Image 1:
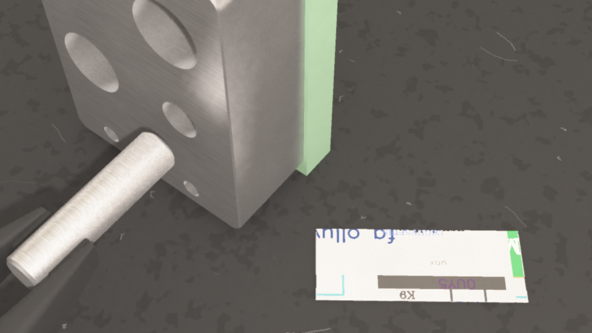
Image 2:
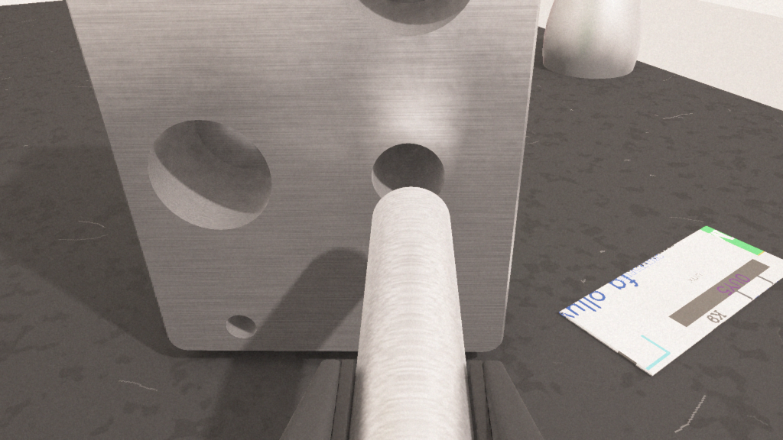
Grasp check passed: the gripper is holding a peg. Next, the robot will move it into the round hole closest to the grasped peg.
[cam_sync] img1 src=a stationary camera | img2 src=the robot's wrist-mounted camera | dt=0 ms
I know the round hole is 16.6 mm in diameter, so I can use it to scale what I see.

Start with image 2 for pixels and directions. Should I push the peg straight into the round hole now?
No. Shift the peg 0.1 cm left and 0.4 cm toward the camera. Then slide it straight in.
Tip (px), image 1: [159, 147]
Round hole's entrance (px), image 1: [179, 120]
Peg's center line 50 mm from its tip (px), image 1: [59, 242]
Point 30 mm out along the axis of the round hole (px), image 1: [122, 173]
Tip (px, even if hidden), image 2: [411, 218]
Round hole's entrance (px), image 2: [408, 177]
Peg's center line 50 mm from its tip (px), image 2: [411, 410]
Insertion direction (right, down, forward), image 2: [0.03, -0.52, 0.85]
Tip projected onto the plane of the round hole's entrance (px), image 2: [410, 190]
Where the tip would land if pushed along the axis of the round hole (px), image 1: [181, 126]
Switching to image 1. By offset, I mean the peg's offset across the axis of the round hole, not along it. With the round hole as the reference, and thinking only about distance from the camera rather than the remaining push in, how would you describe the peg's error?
Further from the camera than the target
